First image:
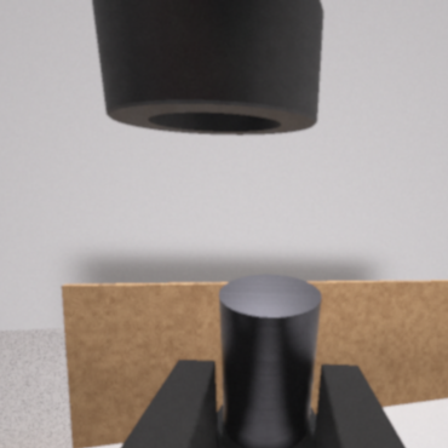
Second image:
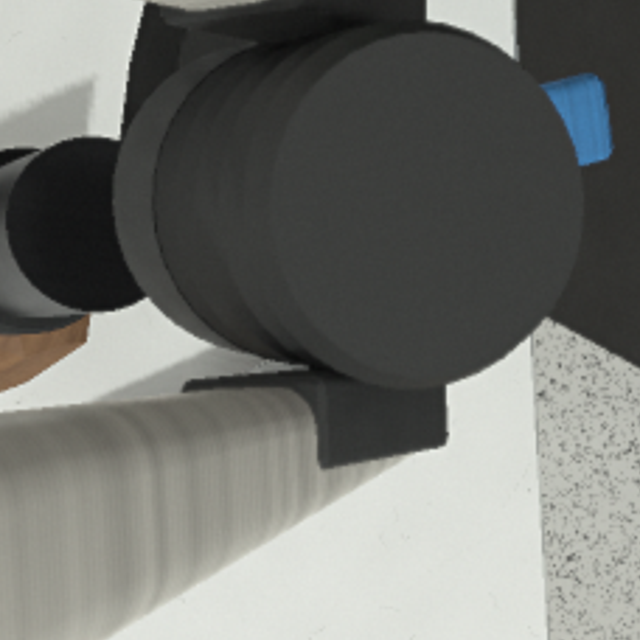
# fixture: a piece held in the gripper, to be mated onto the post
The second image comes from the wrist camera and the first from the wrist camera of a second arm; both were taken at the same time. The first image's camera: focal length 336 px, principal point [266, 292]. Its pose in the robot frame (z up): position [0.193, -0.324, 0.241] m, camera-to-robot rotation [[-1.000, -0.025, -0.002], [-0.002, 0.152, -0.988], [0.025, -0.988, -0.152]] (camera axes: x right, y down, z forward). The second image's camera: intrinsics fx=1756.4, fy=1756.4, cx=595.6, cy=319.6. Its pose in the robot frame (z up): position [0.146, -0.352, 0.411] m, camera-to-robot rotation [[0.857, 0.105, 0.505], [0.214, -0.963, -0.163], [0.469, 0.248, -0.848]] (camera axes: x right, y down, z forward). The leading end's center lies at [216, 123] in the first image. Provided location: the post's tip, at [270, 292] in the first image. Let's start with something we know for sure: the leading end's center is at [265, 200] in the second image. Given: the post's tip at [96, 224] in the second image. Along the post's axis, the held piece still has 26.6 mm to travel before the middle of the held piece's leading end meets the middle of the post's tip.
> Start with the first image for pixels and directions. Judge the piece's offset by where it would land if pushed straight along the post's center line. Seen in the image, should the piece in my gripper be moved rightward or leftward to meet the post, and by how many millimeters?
Rightward, 8.4 mm
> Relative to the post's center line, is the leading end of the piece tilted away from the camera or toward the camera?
toward
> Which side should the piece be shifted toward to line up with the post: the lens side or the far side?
the far side
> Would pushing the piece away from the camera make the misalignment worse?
No
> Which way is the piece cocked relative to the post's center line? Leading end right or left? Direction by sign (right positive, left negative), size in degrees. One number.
0
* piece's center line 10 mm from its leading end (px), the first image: [213, 39]
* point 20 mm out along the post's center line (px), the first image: [273, 173]
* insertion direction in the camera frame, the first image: [-0.02, 0.91, 0.41]
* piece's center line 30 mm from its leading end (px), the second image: [399, 205]
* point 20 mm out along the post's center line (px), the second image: [153, 210]
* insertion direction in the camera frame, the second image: [-0.51, 0.02, 0.86]
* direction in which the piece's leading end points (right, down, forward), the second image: [-0.51, -0.07, 0.86]
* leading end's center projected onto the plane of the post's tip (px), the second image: [177, 219]
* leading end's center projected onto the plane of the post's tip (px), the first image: [222, 295]
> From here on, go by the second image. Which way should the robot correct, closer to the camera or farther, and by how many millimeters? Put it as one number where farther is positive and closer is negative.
-8.4 mm
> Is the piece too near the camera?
No
